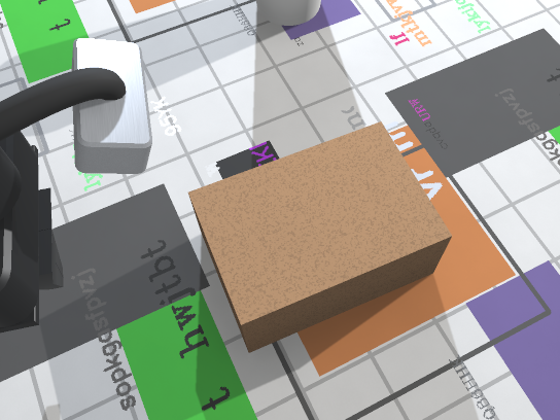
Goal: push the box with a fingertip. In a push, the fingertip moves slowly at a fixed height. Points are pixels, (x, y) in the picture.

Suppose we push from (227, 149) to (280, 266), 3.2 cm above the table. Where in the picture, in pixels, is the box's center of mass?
(316, 234)

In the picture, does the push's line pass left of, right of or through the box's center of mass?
Left of it

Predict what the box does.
It slides, and turns counterclockwise by about 40° (seen from above).
